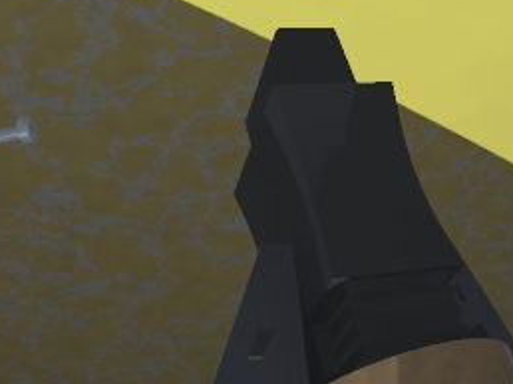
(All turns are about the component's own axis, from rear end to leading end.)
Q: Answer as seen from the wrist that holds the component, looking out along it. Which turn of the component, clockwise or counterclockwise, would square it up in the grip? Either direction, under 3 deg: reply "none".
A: Counterclockwise
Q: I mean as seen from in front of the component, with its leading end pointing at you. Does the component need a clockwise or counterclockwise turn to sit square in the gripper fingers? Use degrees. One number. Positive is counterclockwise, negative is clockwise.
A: -6
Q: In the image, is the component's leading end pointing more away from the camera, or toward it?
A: Away
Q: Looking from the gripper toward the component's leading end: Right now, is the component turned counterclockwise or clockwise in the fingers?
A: Clockwise
